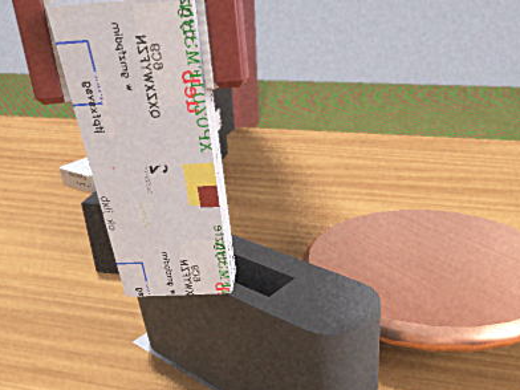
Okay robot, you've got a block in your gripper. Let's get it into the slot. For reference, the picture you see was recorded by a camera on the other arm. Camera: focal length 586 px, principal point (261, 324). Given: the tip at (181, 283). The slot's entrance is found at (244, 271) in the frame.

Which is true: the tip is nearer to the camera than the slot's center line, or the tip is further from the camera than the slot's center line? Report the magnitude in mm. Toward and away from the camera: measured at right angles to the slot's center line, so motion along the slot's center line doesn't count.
Nearer, 11 mm

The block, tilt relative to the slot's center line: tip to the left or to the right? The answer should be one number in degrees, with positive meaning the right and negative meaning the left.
-1

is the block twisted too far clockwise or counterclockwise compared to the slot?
counterclockwise

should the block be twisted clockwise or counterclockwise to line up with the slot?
clockwise

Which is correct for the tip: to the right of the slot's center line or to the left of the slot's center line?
Left

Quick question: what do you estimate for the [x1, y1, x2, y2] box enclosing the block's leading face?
[125, 270, 235, 297]

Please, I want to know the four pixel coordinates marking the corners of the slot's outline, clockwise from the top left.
(196, 265), (222, 249), (295, 278), (268, 297)

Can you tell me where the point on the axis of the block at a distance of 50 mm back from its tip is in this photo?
(149, 123)

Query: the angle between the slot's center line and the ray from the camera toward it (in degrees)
58 degrees

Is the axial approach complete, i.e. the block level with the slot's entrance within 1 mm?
No

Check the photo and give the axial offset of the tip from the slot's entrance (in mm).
7 mm

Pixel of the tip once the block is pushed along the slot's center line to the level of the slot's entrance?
(185, 300)

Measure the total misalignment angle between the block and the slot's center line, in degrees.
1 degree
